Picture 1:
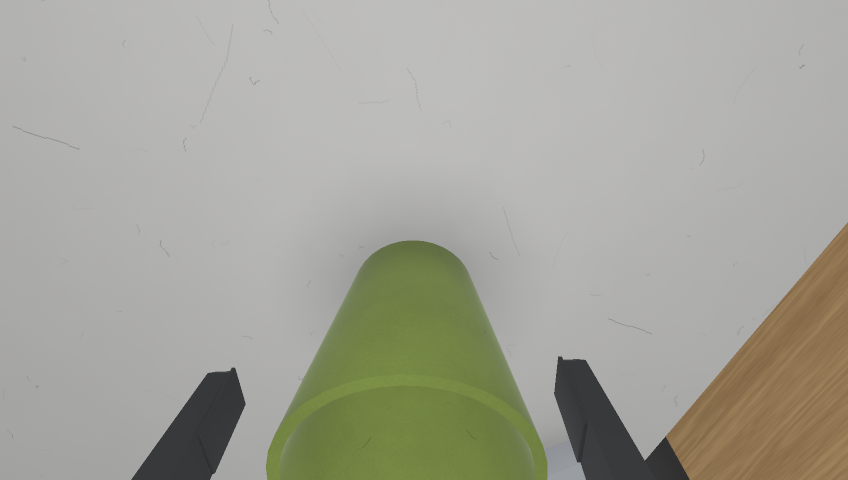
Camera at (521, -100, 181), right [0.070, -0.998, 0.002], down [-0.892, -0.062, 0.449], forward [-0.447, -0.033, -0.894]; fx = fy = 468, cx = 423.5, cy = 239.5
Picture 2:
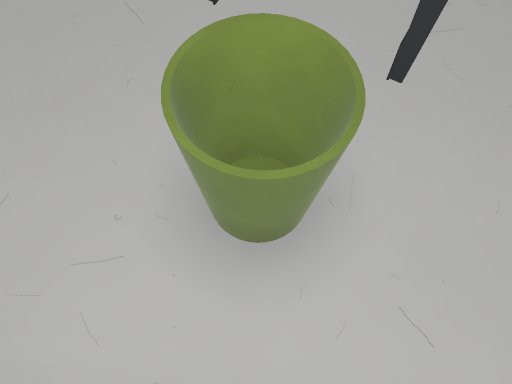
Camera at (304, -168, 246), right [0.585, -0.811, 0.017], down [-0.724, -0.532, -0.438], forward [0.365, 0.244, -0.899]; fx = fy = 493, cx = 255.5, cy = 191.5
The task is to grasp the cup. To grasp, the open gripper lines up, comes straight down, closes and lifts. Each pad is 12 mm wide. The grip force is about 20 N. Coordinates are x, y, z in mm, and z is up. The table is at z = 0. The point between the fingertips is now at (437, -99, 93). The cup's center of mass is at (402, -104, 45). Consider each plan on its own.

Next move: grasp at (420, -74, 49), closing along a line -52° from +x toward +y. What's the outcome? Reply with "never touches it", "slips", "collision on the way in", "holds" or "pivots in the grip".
collision on the way in

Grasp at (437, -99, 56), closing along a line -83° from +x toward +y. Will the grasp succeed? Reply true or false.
false

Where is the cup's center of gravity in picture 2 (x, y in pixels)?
(260, 155)
